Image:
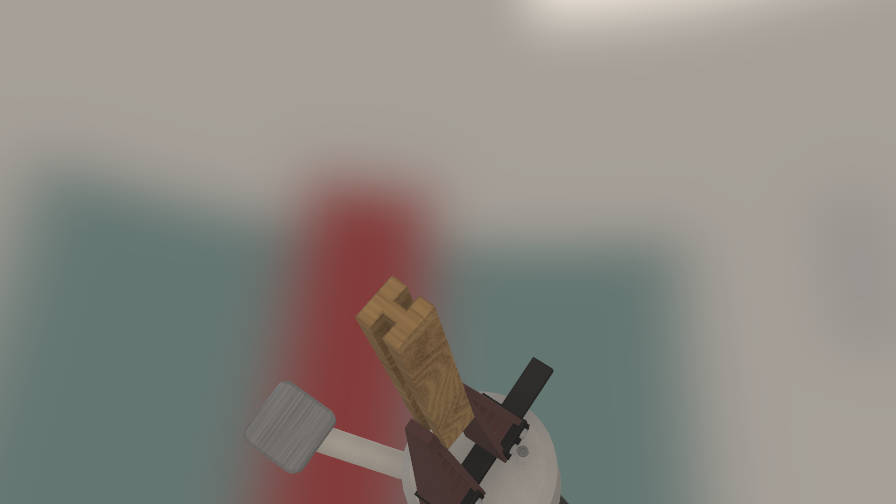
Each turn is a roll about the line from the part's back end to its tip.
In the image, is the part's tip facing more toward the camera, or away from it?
Toward
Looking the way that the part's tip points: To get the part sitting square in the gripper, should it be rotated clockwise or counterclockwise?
Clockwise
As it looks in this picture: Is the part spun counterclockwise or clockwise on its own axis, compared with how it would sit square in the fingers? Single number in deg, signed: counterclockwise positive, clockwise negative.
-4
